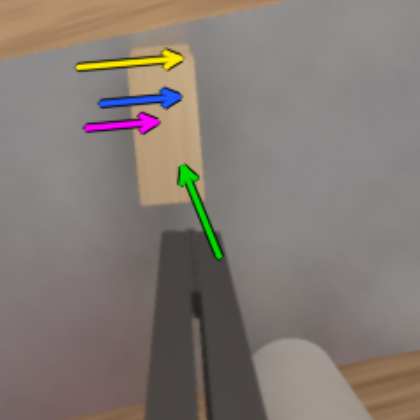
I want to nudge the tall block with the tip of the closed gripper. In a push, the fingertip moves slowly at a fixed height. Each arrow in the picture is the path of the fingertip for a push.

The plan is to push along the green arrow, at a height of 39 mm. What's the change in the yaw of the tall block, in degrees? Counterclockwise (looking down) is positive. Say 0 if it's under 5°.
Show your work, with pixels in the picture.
The push goes from (219, 256) to (183, 168).
In the picture, it goes mostly up.
The center of mass is at (165, 118).
The push's line passes through the center of mass.
Pushing up, through the center of mass, slides it with almost no turn.
Answer: 0
